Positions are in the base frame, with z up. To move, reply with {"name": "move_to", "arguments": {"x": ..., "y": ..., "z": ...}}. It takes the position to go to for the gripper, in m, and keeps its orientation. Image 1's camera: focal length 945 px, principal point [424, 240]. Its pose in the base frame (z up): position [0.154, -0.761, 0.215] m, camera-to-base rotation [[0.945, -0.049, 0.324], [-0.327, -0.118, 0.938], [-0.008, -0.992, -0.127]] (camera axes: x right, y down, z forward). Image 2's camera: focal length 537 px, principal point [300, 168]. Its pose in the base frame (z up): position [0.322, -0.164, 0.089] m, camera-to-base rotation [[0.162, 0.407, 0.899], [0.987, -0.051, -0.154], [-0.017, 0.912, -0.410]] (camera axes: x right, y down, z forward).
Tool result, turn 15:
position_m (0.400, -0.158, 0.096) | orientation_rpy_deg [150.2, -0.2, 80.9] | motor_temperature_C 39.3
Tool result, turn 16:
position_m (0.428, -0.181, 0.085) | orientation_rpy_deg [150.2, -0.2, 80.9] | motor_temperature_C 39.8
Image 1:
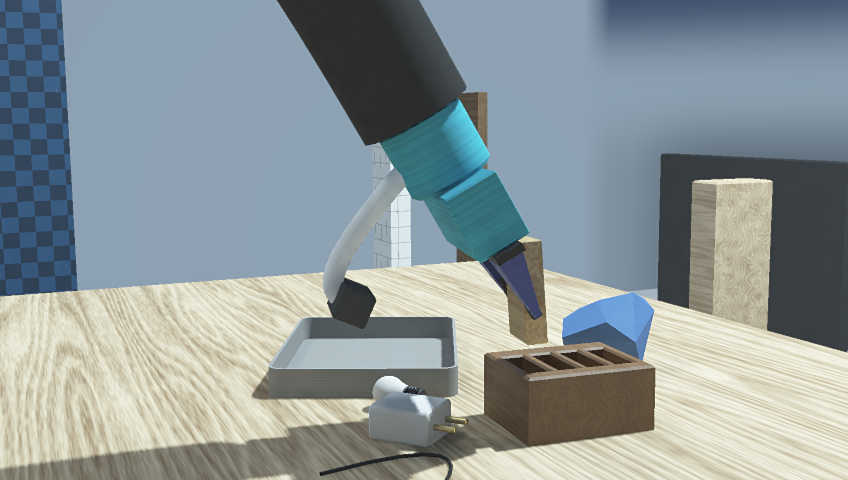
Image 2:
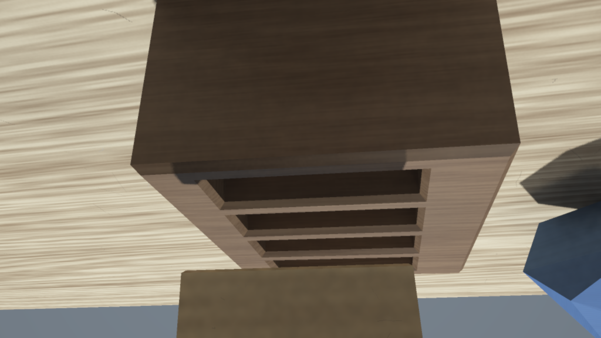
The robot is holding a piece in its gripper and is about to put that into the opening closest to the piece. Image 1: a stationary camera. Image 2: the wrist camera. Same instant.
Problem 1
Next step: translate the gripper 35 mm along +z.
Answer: {"name": "move_to", "arguments": {"x": 0.428, "y": -0.181, "z": 0.120}}
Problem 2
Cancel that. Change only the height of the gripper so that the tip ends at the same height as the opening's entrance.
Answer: {"name": "move_to", "arguments": {"x": 0.428, "y": -0.181, "z": 0.067}}
